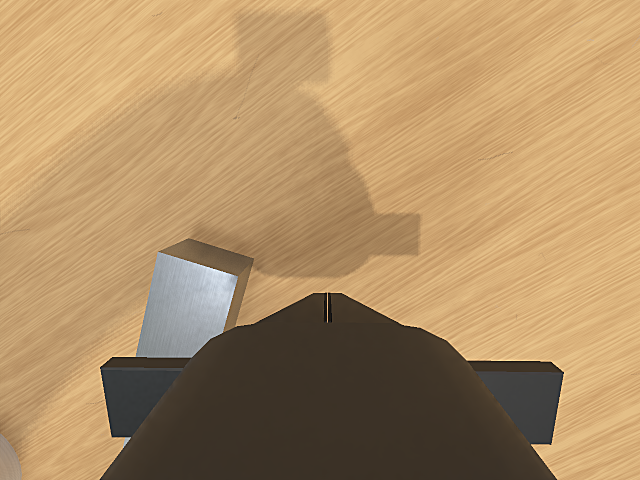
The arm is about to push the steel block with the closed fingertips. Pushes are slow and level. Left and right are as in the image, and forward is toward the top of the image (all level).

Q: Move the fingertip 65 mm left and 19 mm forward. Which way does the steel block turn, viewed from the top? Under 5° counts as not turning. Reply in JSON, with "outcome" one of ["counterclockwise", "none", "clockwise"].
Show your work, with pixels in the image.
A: The push goes from (327, 296) to (204, 260).
In the image, it goes mostly left.
The center of mass is at (197, 309). Projected to the push's height, it's at (192, 314).
The push's line passes above the center of mass.
Pushing left, above the center of mass, turns it counterclockwise.
Answer: {"outcome": "counterclockwise"}
